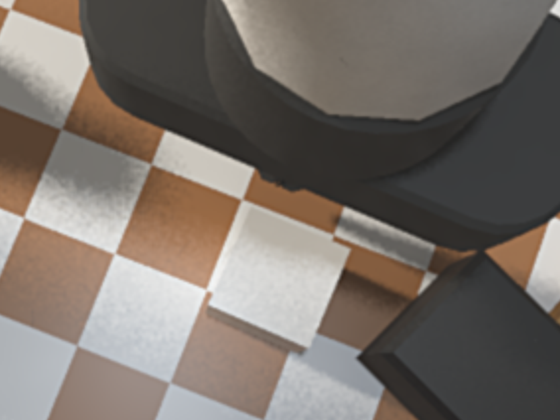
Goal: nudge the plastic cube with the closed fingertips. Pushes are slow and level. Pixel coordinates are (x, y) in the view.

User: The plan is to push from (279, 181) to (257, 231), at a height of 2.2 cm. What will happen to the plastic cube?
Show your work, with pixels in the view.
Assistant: In the view, it goes mostly down.
The center of mass is at (274, 282).
The push's line passes left of the center of mass.
Pushing down, left of the center of mass, turns it counterclockwise.
Answer: It slides, and turns counterclockwise by about 5° (seen from above).
